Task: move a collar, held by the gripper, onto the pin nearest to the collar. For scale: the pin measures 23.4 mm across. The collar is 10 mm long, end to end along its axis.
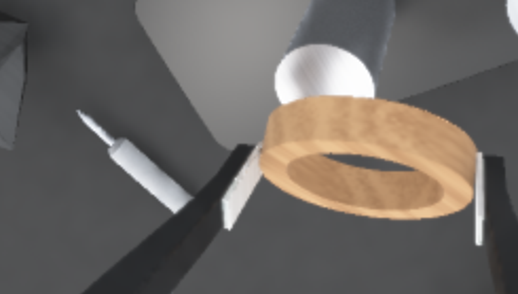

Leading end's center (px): (371, 142)
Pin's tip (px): (324, 88)
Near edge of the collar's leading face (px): (395, 101)
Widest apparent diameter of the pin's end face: 100 px
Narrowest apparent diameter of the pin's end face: 82 px
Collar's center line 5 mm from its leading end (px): (368, 163)
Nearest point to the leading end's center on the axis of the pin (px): (313, 116)
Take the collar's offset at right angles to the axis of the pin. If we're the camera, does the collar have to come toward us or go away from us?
toward us
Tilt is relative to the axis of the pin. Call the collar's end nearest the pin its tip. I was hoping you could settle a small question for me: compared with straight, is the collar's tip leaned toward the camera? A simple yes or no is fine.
Yes
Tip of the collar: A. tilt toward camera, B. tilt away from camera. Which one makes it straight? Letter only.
B
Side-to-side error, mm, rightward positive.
13.8 mm
